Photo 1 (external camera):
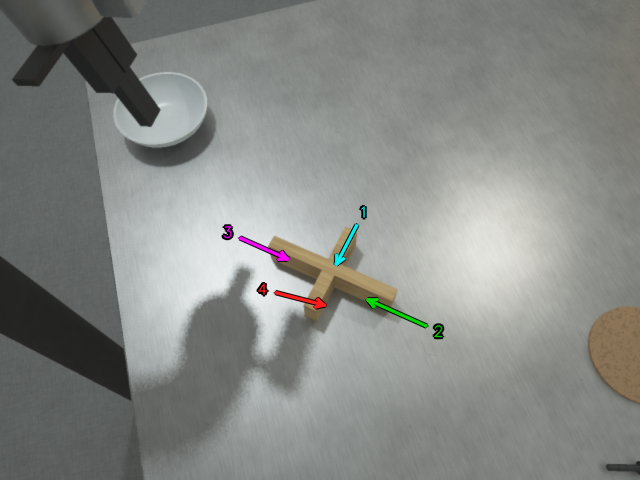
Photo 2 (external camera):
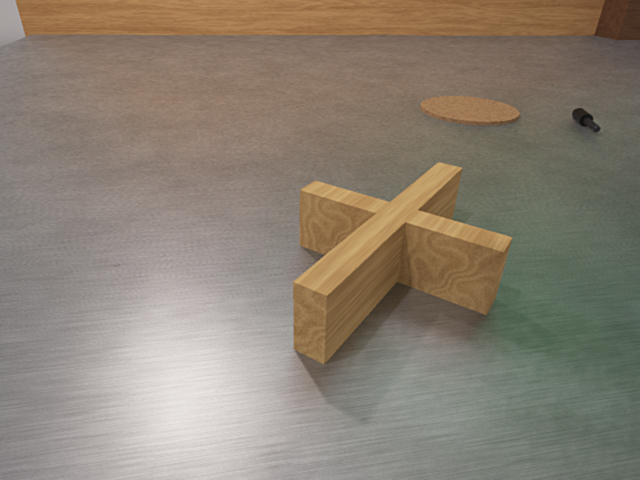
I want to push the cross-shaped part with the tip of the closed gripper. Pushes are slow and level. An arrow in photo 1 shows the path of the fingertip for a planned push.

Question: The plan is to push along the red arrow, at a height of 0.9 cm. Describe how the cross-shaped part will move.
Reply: It slides, and turns counterclockwise by about 15° (seen from above).
